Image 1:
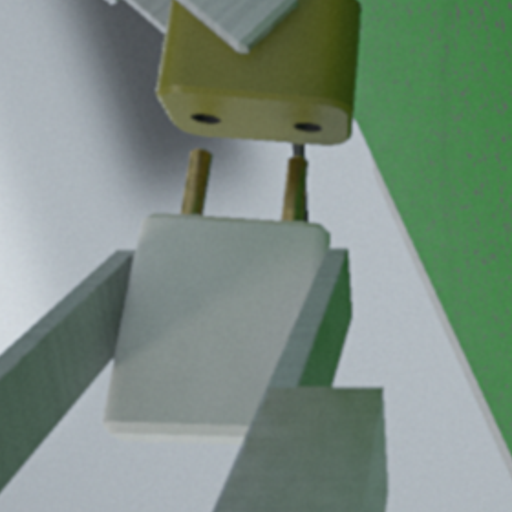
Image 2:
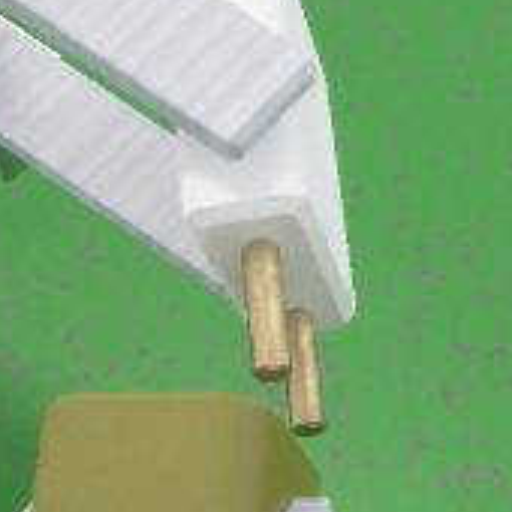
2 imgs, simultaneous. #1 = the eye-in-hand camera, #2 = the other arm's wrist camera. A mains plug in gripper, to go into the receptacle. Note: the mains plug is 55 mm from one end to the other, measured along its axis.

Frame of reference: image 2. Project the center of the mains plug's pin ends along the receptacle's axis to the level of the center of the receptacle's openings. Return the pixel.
(290, 433)
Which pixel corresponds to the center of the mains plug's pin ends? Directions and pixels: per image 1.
(250, 155)
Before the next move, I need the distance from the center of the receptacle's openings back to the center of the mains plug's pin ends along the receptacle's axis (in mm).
3
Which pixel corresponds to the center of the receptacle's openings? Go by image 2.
(202, 439)
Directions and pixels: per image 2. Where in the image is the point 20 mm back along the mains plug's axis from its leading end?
(275, 251)
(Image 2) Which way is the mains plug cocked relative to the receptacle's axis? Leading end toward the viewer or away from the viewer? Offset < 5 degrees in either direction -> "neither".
neither
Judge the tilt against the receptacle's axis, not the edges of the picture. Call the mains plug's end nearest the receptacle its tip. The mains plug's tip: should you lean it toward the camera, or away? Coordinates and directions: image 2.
away
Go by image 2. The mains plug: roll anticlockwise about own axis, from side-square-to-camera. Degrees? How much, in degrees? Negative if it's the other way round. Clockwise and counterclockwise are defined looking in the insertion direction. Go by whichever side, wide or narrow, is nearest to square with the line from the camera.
-10.1
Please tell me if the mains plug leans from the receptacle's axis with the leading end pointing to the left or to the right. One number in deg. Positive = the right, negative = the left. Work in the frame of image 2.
9.3
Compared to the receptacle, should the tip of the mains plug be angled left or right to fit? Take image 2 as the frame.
Left.
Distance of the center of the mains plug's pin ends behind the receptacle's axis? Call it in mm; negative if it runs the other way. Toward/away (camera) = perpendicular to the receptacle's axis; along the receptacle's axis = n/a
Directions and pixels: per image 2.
-5
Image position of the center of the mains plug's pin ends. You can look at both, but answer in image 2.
(292, 406)
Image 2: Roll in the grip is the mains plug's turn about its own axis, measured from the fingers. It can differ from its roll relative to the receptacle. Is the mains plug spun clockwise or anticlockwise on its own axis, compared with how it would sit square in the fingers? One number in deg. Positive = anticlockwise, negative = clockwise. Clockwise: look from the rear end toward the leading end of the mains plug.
-9.8
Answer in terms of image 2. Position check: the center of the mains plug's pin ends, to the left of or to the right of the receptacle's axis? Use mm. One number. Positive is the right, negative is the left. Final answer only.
10
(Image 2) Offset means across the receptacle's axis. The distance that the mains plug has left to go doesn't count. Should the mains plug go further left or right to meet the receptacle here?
left
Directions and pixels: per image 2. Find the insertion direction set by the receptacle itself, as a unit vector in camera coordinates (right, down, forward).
[0.00, 0.94, -0.34]
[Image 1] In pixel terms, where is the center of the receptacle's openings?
(257, 123)
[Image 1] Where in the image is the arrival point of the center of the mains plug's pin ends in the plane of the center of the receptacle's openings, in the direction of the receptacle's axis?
(252, 140)
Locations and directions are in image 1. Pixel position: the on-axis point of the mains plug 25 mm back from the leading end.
(234, 273)
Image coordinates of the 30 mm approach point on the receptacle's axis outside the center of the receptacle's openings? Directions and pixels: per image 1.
(238, 280)
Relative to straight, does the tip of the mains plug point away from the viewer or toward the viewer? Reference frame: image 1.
away
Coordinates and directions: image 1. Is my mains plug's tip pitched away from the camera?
Yes.
